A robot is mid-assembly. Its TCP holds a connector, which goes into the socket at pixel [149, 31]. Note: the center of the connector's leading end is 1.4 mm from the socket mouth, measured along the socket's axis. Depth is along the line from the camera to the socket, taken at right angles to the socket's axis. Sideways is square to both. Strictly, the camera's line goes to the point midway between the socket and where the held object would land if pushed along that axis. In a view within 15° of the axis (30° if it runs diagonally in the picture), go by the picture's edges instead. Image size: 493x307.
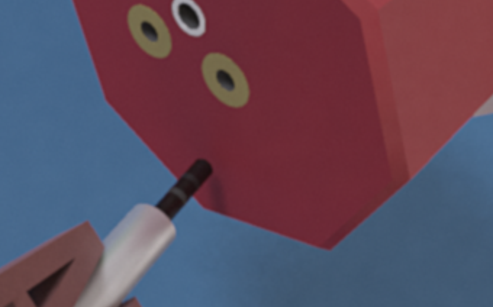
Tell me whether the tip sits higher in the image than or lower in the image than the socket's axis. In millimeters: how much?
Lower, 22.5 mm

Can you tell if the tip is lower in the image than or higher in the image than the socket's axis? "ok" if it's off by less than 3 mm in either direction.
Lower

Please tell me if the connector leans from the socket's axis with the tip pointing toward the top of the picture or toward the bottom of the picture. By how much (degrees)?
Up, 8 degrees

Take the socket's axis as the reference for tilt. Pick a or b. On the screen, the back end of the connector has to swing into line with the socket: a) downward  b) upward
b

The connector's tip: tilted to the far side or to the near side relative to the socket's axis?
Far side

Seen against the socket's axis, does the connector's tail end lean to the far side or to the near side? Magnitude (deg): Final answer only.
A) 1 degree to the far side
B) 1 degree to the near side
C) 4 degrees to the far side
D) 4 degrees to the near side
D
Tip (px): (205, 164)
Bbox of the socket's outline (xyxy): [140, 20, 158, 42]
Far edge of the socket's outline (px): (144, 35)
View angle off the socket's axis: 57 degrees
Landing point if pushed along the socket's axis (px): (211, 159)
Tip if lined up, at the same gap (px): (142, 35)
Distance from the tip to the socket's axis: 23.7 mm
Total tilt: 9 degrees
